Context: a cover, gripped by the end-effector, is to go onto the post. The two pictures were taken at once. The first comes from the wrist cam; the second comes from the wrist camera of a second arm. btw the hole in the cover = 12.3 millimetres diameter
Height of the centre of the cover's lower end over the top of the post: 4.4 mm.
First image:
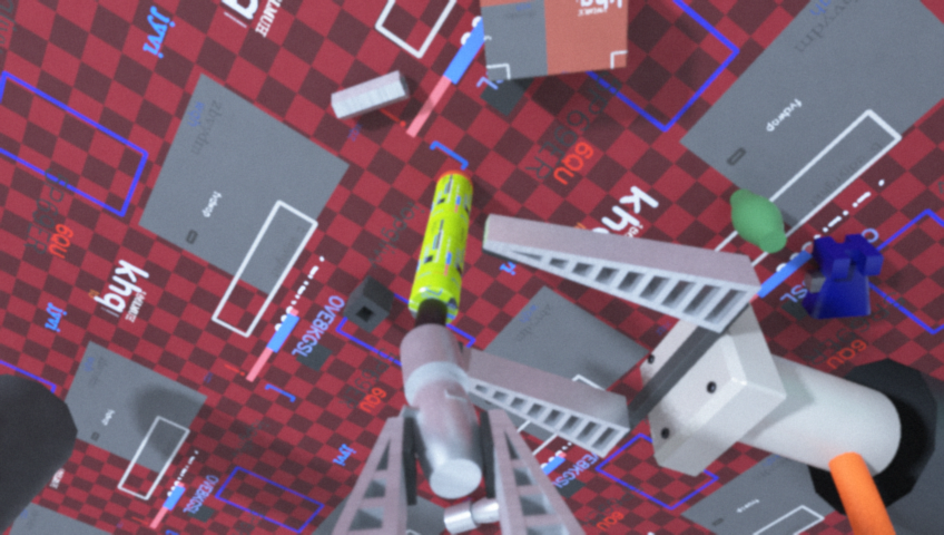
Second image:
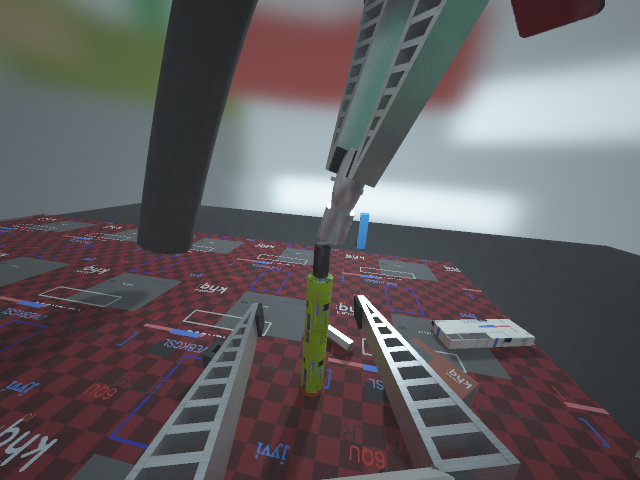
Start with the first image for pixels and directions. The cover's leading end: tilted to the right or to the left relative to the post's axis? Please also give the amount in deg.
left, 12°
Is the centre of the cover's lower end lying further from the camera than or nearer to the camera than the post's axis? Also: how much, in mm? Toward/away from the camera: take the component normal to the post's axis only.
nearer, 5 mm
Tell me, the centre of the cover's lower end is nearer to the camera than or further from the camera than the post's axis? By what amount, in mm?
nearer, 5 mm
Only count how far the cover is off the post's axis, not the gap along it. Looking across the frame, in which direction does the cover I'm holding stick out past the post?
To the right.
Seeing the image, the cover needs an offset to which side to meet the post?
The left
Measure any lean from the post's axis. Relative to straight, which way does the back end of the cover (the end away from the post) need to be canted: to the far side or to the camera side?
Far side
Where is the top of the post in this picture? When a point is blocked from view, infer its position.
[425, 351]
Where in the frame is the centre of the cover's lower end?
[429, 349]
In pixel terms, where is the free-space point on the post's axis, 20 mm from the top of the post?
[418, 392]
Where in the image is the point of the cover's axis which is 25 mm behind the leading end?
[438, 395]
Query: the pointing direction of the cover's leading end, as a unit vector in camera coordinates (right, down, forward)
[-0.17, -0.43, 0.89]
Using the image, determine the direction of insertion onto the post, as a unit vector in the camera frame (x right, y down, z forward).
[0.06, -0.54, 0.84]
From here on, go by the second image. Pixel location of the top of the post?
[322, 243]
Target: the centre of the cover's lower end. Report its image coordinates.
[331, 238]
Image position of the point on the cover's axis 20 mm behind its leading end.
[339, 211]
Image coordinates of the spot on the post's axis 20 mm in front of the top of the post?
[325, 215]
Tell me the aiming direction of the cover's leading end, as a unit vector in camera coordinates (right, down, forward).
[-0.26, 0.85, 0.45]
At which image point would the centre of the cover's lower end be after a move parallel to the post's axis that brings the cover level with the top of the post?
[330, 244]
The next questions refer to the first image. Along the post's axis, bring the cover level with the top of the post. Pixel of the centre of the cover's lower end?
[430, 340]
